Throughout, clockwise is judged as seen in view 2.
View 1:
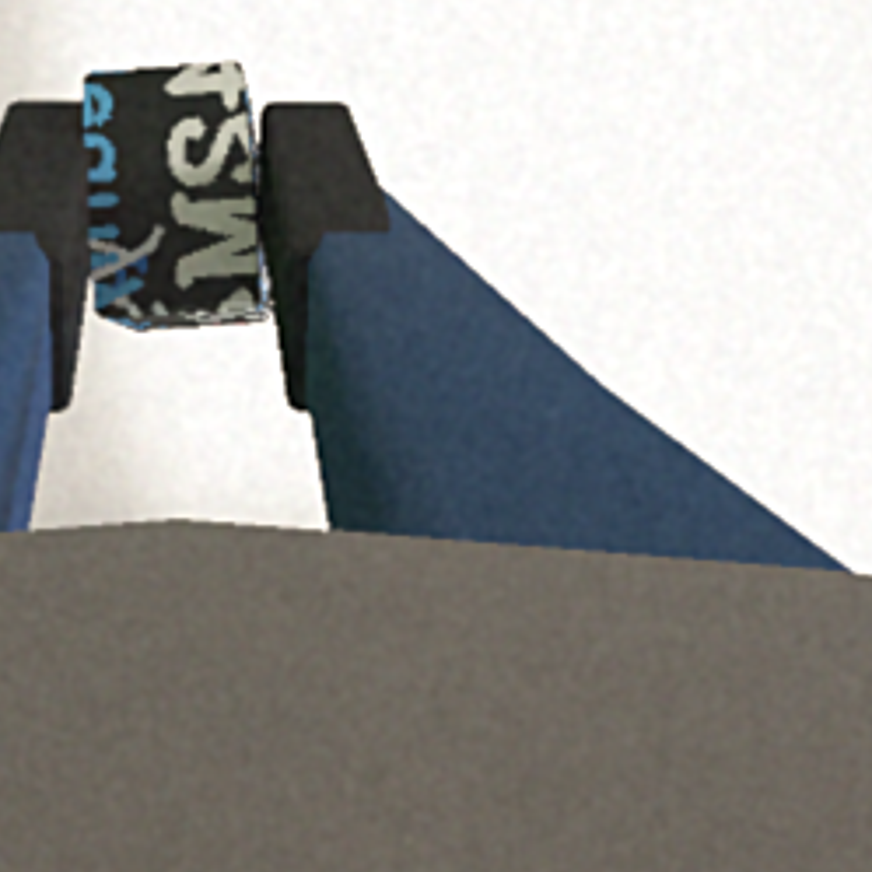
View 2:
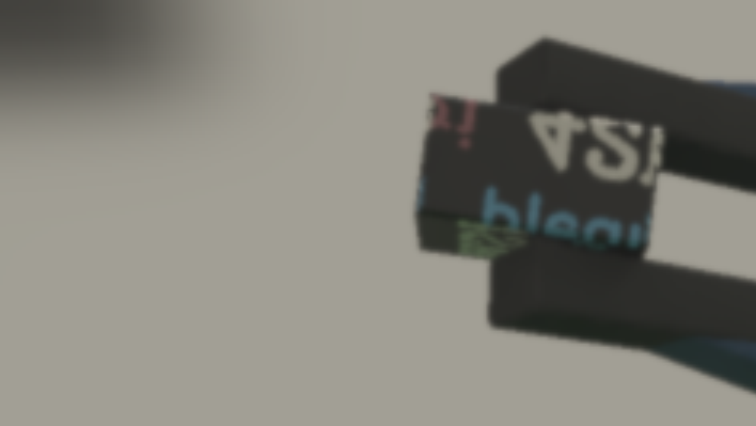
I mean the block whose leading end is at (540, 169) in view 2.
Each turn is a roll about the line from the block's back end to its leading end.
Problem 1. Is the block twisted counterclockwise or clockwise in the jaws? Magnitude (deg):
5° clockwise
